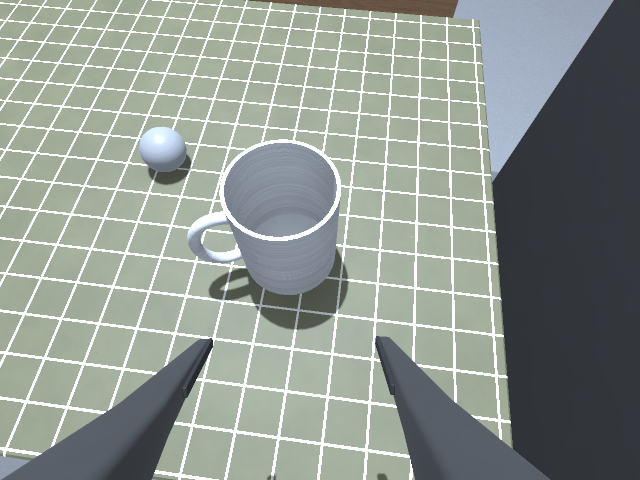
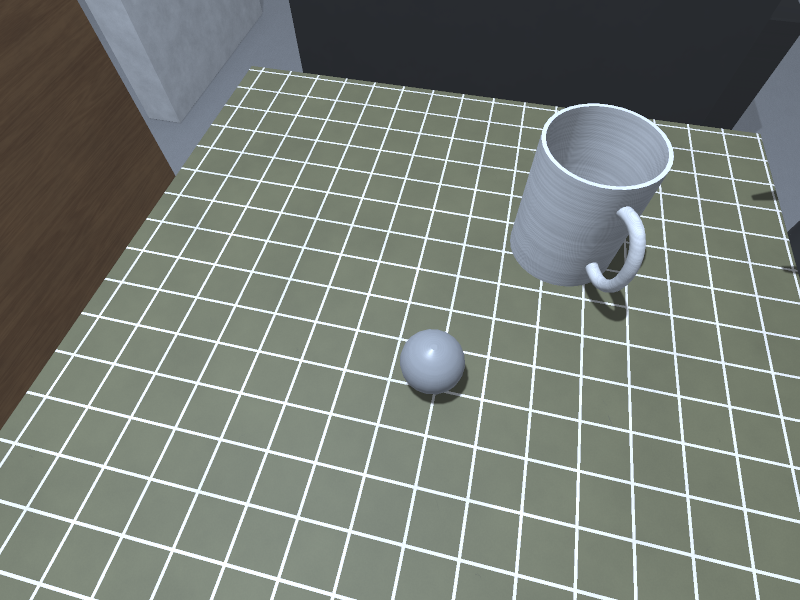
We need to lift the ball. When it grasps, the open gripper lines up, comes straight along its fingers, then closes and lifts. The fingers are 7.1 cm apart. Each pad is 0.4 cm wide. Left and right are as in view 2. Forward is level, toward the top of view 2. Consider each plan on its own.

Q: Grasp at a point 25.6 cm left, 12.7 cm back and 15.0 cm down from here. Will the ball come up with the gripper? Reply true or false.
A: true

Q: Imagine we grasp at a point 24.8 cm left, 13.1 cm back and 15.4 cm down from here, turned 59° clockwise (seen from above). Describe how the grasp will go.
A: It's held firmly, and lifts cleanly.

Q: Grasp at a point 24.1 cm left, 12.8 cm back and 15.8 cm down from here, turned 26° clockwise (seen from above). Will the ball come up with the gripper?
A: Yes.

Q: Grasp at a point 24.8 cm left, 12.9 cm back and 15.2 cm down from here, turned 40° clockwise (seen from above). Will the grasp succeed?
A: Yes
